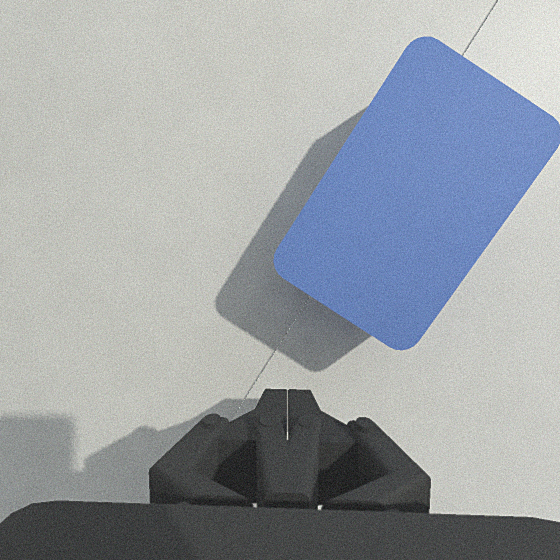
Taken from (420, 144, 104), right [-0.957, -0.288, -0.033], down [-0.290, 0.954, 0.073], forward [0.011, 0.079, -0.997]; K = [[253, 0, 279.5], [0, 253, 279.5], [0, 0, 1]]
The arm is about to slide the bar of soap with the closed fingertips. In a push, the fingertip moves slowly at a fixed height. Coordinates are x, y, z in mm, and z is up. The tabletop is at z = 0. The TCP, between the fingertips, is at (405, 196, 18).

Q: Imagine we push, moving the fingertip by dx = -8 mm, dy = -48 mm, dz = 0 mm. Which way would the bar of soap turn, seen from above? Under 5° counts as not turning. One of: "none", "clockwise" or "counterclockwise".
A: none
